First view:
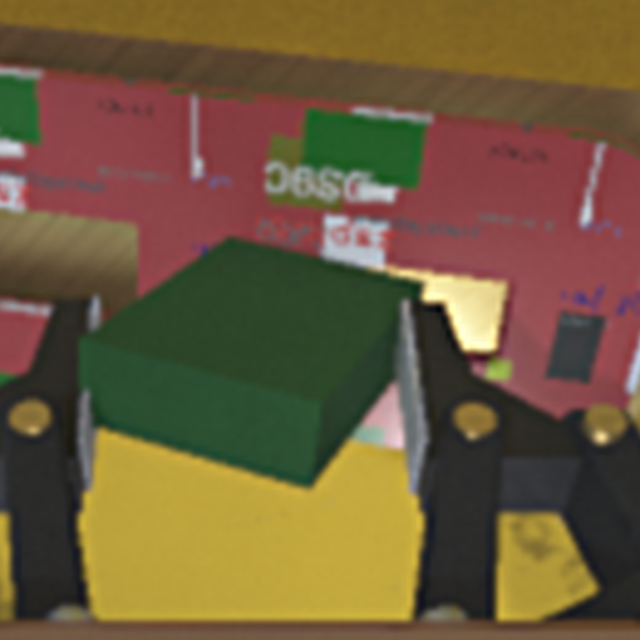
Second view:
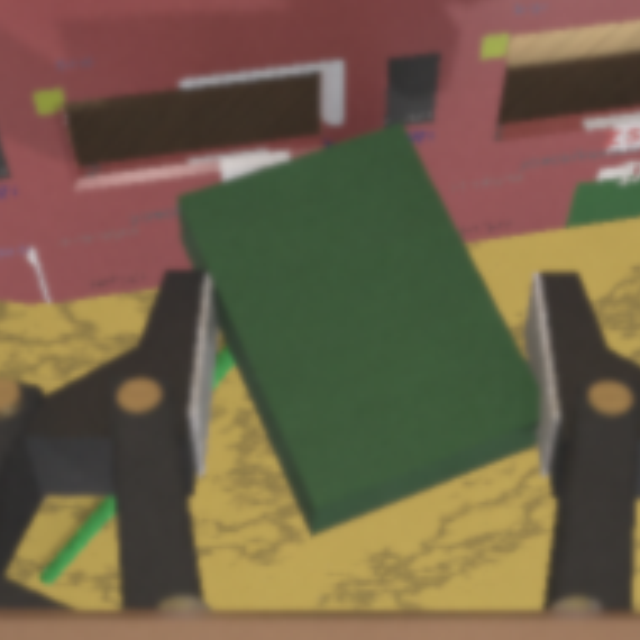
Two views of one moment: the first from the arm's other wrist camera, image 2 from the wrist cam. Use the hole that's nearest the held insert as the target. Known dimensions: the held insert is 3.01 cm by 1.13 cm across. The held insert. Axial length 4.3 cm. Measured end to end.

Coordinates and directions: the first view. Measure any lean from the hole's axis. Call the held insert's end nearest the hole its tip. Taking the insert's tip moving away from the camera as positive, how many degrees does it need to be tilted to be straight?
-9.1°
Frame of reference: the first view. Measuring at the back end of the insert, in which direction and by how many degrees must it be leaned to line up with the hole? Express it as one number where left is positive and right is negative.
-13.5°
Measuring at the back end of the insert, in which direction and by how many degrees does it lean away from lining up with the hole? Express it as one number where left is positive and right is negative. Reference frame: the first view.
+13.5°
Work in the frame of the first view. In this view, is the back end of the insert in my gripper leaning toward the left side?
Yes
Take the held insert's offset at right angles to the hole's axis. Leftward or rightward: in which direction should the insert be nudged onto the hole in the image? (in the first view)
Rightward
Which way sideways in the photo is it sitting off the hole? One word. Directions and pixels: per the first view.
left
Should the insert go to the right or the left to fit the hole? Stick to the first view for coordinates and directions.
It should go to the right.
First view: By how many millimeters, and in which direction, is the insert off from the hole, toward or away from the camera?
3.9 mm toward the camera
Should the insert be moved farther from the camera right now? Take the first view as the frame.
Yes
